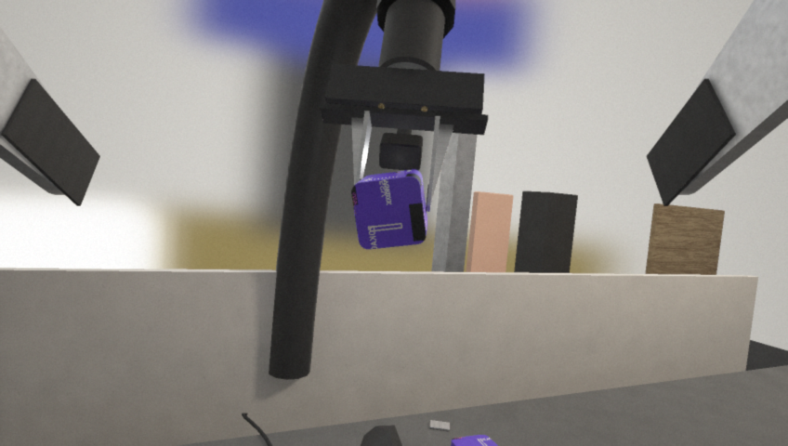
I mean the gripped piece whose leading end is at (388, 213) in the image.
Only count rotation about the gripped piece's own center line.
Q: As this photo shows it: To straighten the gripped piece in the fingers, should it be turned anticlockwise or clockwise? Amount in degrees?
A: clockwise, 11.9°
